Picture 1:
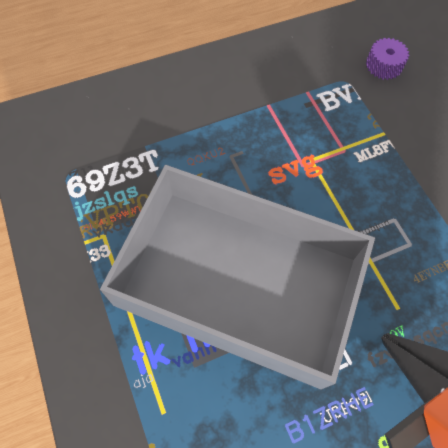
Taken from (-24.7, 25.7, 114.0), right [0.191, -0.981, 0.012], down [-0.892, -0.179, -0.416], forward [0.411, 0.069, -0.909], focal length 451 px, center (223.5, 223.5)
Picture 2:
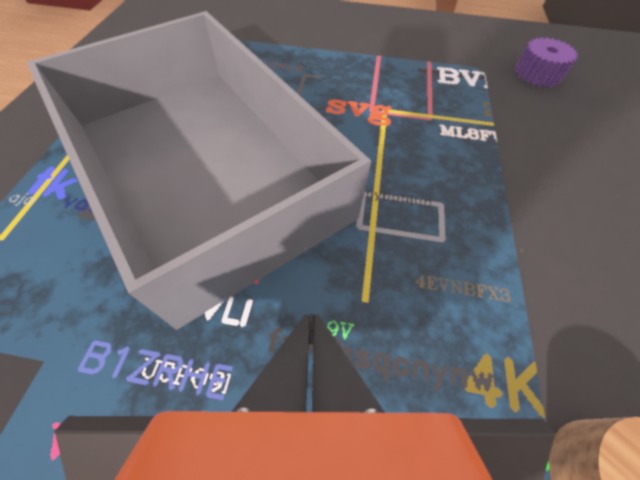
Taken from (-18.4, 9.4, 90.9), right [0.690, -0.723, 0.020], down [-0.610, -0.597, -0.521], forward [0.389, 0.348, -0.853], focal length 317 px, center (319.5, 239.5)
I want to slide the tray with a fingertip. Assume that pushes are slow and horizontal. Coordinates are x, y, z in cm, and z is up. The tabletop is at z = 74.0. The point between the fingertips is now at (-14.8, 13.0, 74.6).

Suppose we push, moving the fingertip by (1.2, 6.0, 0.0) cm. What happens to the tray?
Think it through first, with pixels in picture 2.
The push goes from (311, 320) to (254, 237).
In picture 2, it goes mostly up.
The center of mass is at (198, 150). Projected to the push's height, it's at (203, 163).
The push's line passes through the center of mass.
Pushing up, through the center of mass, slides it with almost no turn.
Answer: It slides along with almost no turn.

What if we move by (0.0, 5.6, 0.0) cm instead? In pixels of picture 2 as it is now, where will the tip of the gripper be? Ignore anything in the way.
(243, 255)

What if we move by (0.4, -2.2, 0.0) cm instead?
(348, 344)
